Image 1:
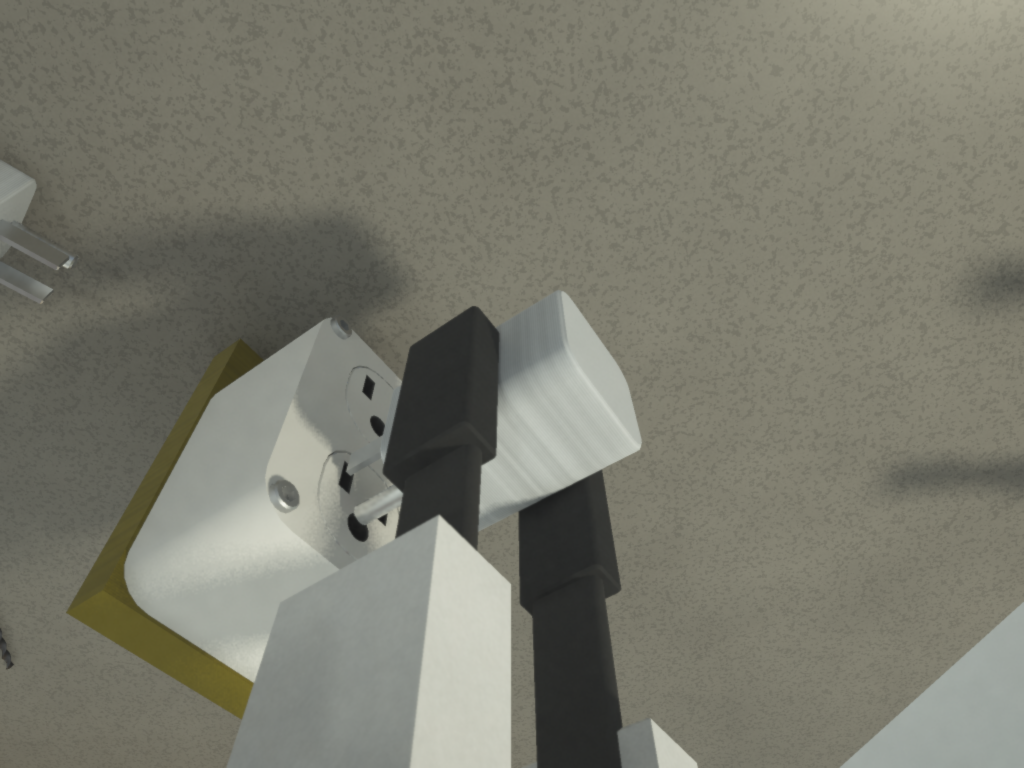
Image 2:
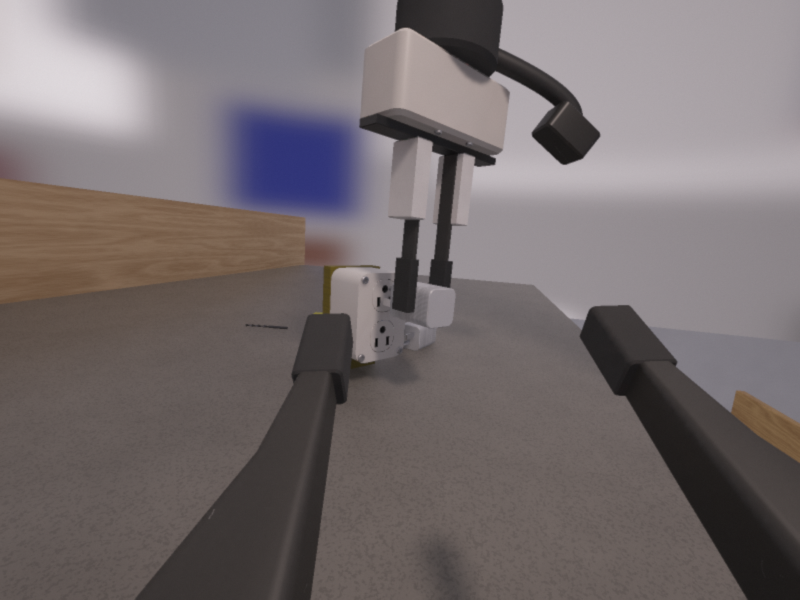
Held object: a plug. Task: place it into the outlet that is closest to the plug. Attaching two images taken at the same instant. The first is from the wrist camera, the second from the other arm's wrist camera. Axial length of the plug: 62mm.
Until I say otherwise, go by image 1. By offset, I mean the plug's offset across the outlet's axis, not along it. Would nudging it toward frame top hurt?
Yes
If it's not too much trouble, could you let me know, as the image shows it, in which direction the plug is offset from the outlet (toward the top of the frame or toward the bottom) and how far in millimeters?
Toward the top of the frame, 2 mm
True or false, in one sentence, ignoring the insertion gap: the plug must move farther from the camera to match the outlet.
True, it must move farther from the camera.
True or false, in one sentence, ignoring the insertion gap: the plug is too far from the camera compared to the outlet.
False, it is not too far from the camera.
